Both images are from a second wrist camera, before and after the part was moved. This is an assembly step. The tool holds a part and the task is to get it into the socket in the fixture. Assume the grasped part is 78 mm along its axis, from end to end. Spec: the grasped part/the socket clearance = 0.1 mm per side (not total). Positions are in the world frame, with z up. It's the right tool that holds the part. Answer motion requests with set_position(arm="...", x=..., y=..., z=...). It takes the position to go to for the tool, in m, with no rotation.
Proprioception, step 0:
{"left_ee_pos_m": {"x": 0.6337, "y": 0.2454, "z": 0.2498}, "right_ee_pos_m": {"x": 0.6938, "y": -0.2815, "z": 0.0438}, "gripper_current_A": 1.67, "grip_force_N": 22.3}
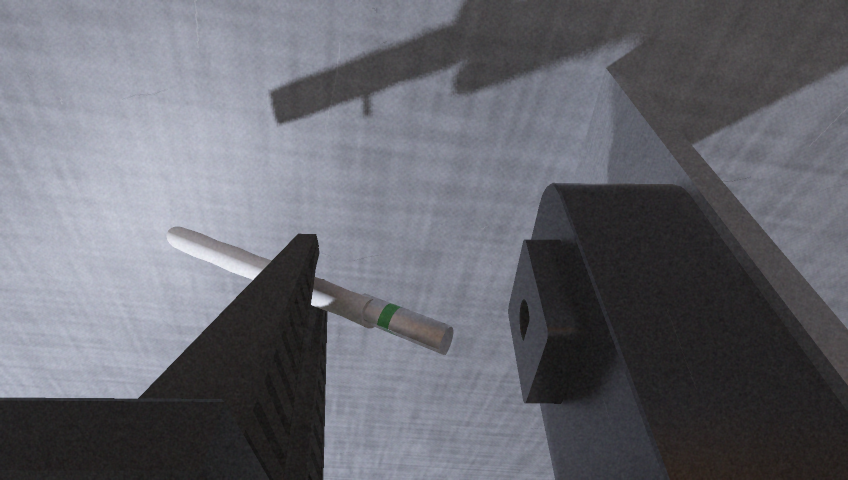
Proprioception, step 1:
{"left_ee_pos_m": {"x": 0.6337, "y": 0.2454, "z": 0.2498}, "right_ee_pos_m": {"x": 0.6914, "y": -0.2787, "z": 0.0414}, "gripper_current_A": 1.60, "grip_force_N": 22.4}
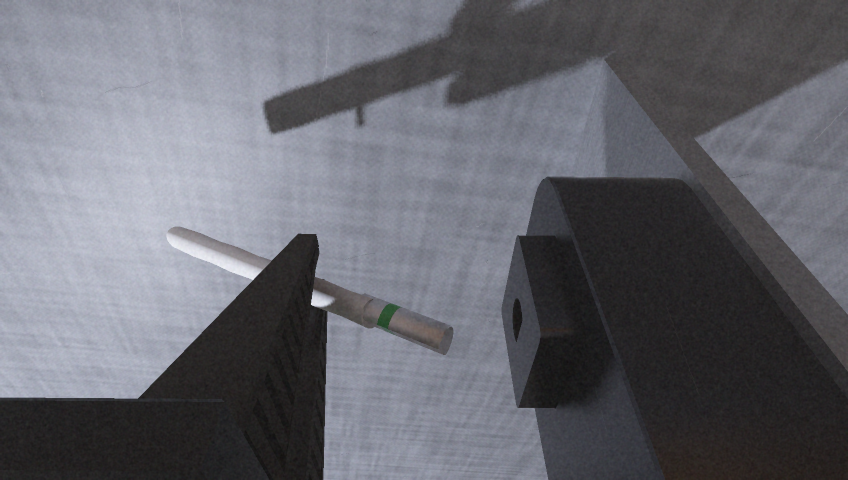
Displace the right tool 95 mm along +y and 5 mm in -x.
set_position(arm="right", x=0.6864, y=-0.1837, z=0.0414)

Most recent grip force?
22.4 N
